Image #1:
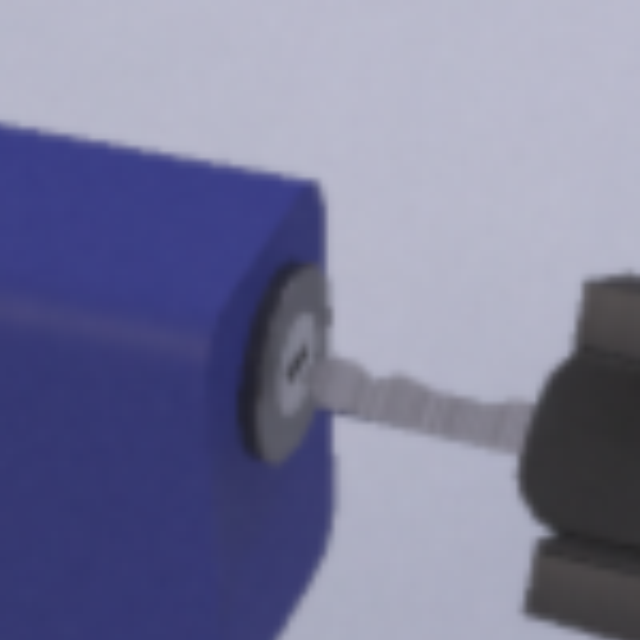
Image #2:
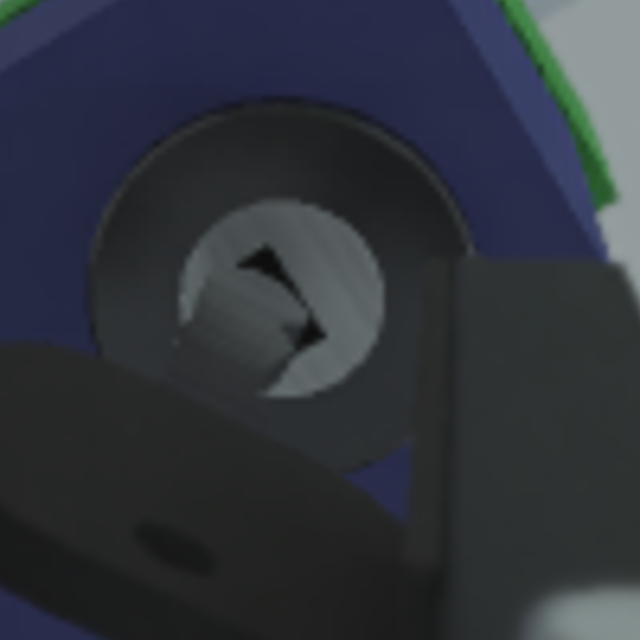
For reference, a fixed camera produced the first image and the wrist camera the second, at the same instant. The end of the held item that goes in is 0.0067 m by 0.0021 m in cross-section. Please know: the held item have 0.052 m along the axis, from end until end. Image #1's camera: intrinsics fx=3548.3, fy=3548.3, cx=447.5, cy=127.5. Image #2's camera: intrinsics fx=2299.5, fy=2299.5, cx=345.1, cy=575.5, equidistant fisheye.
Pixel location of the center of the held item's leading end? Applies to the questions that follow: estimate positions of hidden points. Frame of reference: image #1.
x=306, y=377
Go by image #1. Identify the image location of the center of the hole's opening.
x=296, y=364
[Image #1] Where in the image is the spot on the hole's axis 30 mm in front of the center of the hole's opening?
x=531, y=411
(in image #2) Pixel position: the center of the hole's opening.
x=282, y=300
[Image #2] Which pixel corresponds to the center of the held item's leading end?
x=260, y=291
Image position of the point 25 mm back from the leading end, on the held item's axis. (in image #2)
x=217, y=415
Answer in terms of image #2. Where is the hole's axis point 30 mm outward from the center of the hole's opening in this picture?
x=248, y=465
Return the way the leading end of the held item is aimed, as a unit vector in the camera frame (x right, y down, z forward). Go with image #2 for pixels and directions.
[0.05, -0.37, 0.93]
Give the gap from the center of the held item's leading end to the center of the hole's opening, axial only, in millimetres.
1.8
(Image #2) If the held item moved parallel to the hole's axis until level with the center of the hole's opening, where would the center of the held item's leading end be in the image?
x=262, y=283
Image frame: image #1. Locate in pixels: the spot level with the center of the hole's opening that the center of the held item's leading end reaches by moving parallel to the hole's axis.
x=292, y=375
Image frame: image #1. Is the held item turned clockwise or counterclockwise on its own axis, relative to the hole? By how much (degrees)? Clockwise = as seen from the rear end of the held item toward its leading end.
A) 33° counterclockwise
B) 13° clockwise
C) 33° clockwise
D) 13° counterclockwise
A
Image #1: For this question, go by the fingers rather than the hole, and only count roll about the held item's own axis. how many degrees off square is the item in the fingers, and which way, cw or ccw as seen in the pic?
26° cw
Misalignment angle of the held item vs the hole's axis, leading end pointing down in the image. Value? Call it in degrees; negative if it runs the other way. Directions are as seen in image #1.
-1
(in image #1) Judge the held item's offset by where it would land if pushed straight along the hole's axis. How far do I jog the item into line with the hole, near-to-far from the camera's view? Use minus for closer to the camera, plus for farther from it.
+0.9 mm
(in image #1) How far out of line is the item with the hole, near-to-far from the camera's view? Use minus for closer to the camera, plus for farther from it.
-0.9 mm
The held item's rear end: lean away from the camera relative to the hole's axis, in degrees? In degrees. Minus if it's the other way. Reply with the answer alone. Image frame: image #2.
-1
